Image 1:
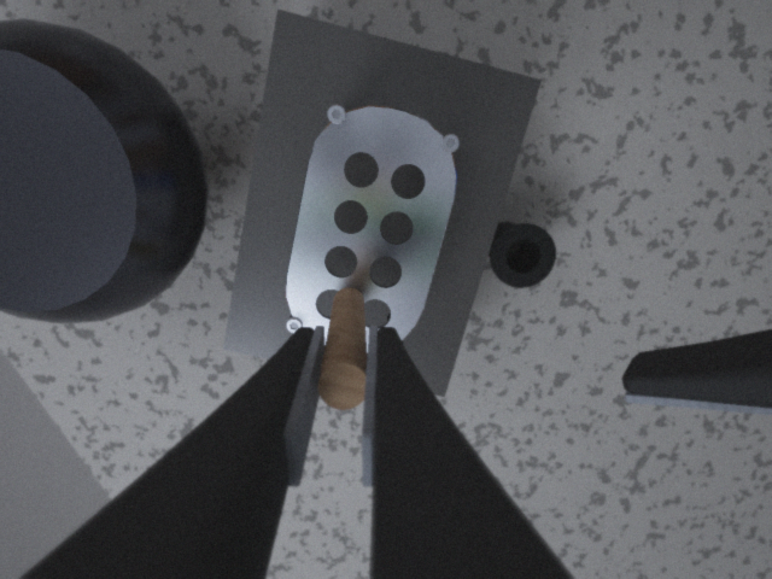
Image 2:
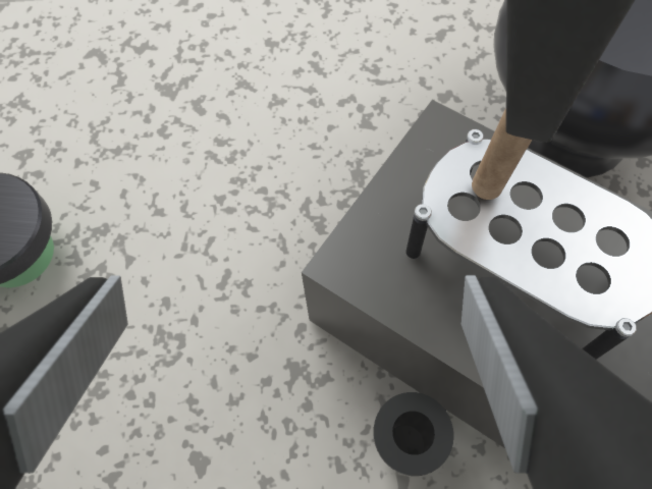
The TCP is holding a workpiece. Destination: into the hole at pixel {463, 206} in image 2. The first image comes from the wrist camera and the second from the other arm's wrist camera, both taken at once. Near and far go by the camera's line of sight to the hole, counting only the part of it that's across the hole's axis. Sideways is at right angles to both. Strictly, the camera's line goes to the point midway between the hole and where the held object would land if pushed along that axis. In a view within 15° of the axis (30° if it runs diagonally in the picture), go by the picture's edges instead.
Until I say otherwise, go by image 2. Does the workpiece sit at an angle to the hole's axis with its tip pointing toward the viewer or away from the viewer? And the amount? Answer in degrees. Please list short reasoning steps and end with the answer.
Tip at (487, 185)
20 mm back along its center line: (505, 151)
If it were straight, that would be at (503, 147)
The difference has a component of 2.8 px toward the viewer
At about 3.03 px/mm, that's 2.8 / 3.03 = 0.9 mm
Its tail end leans asin(0.9 / 20) = 3° that way, so its tip points away from the viewer
Answer: 3° away

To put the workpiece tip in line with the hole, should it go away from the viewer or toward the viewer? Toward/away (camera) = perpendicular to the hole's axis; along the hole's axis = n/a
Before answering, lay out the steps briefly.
Image 2: tip at (487, 185), hole at (463, 206)
Image 1: tip at (348, 302), hole at (375, 314)
Let g be the gap along the axis, d the offset away from image 2's camera, and s the offset to the right in image 2
s ≈ 4.2 mm
In image 2 it looks 8.2 mm out along the axis: 0.51 g + 0.86 d - 0.02 s = 8.2
In image 1 it looks -8.2 mm across the axis (right is positive): -1.0 d + 0.01 s = -8.2
Solving: g = 2.3 mm, d = 8.2 mm
Answer: Toward

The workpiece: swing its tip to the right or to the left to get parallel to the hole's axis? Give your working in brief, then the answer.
Tip at (487, 185)
20 mm back along its center line: (505, 151)
If it were straight, that would be at (503, 147)
The difference has a component of 3.2 px to the right
At about 3.77 px/mm, that's 3.2 / 3.77 = 0.8 mm
Its tail end leans asin(0.8 / 20) = 2° that way, so its tip points to the left
Answer: Right
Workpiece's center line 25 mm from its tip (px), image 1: (347, 328)
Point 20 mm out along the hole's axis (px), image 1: (374, 338)
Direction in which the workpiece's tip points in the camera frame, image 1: [-0.06, -0.24, 0.97]
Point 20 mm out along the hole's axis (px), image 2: (477, 170)
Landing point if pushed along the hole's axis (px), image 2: (485, 189)
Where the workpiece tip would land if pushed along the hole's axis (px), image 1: (349, 300)

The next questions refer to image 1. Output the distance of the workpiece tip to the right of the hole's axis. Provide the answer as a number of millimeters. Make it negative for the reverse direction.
-8.5
